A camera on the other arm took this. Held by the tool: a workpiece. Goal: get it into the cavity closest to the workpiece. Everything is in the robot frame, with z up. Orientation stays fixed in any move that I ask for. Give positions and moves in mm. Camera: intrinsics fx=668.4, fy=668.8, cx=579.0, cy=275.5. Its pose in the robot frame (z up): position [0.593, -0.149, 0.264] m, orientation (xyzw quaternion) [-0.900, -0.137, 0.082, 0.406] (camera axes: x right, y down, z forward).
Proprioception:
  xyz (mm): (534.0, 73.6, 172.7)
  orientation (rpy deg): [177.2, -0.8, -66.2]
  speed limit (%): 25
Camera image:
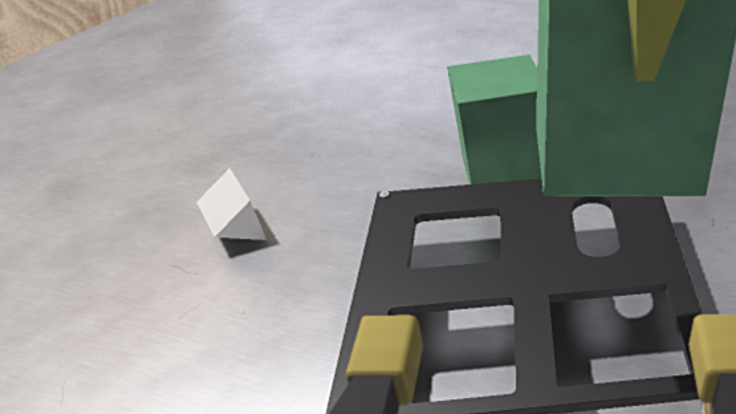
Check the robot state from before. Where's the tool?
(534.0, 73.6, 172.7)
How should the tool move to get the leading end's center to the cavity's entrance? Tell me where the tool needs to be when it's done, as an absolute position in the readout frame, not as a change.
(536.3, 67.5, 84.0)
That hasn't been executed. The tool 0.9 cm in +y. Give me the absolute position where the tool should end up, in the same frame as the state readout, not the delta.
(534.0, 82.6, 172.7)
